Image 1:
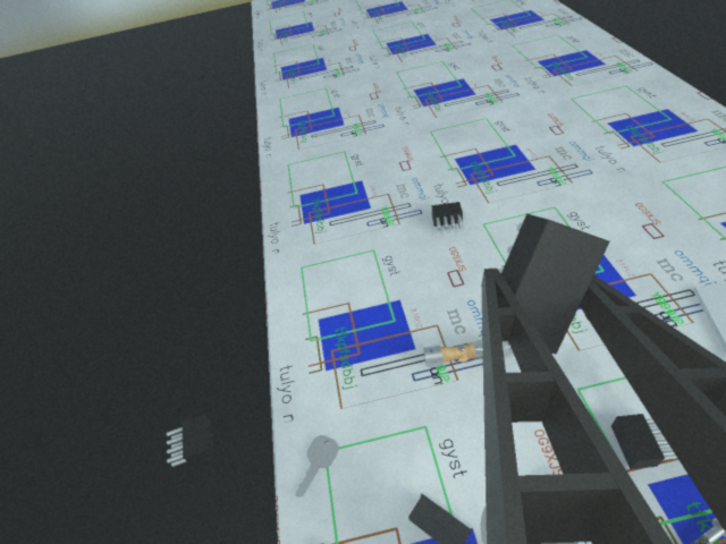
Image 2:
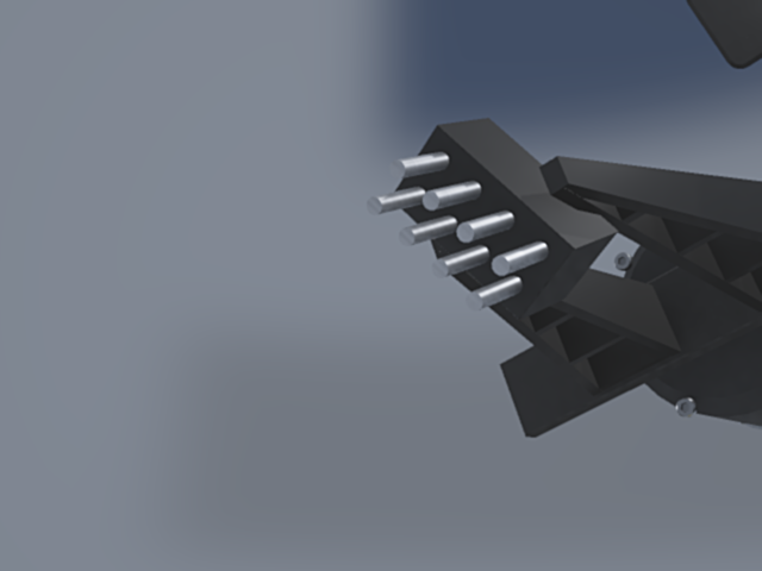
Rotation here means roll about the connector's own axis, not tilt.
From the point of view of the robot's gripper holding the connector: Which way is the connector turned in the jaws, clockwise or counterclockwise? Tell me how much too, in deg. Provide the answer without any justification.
20 degrees clockwise

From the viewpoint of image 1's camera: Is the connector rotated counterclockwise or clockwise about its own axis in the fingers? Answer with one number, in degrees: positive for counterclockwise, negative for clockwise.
-20

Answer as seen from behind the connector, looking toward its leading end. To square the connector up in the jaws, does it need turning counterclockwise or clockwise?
counterclockwise

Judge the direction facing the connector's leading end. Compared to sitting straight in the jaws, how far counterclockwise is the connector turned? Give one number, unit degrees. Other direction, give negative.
20
